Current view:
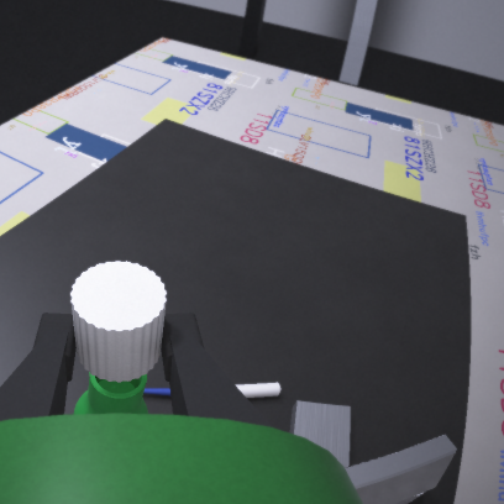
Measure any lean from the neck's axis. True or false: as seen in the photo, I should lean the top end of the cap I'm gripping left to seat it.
False

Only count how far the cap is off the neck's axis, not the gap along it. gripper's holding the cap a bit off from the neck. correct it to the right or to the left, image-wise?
to the right

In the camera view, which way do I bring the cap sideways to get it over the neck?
To the right
